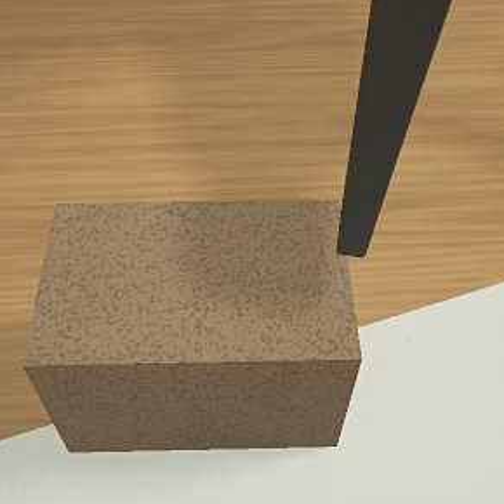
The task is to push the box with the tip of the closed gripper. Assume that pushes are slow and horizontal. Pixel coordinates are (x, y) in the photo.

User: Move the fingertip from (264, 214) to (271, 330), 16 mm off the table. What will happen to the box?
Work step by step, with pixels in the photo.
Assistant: In the photo, it goes mostly down.
The center of mass is at (200, 329). Projected to the push's height, it's at (202, 349).
The push's line passes right of the center of mass.
Pushing down, right of the center of mass, turns it clockwise.
Answer: It slides, and turns clockwise by about 30° (seen from above).
